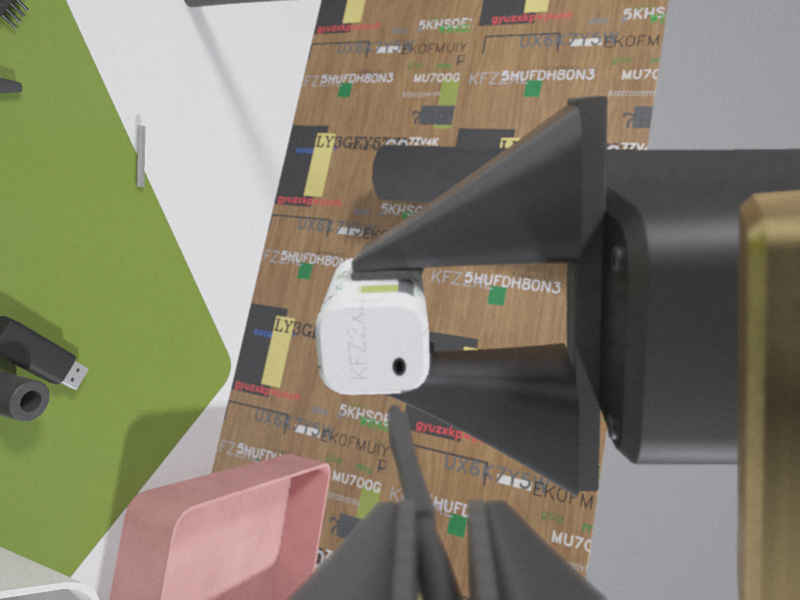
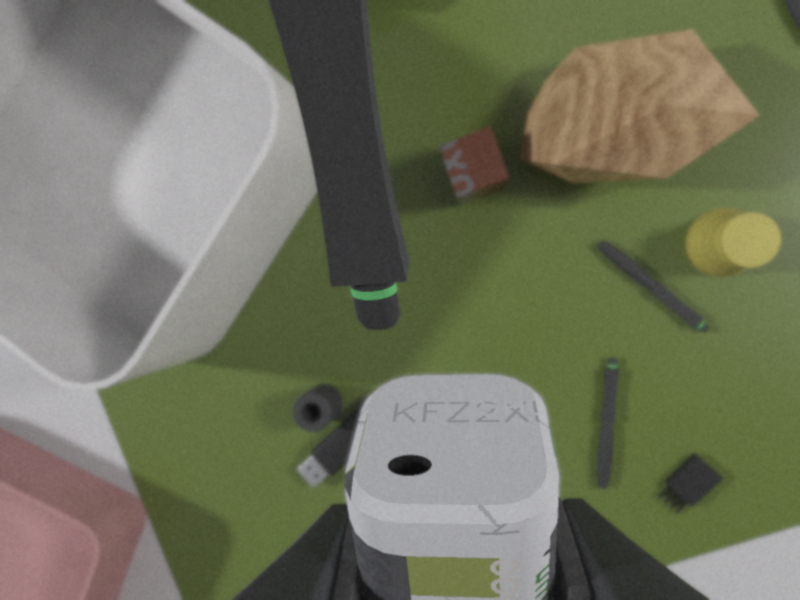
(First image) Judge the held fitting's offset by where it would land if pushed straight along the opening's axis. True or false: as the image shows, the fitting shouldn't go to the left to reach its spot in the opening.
True
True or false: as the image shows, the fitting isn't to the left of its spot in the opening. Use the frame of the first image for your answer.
False
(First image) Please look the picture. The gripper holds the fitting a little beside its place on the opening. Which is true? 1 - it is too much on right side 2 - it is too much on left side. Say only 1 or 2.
2
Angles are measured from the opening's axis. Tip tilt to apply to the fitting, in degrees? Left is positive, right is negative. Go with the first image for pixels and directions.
-8°
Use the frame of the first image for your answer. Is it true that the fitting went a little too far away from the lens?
Yes
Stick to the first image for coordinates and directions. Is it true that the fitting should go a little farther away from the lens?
No
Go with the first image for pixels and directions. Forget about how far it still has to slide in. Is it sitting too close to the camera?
No
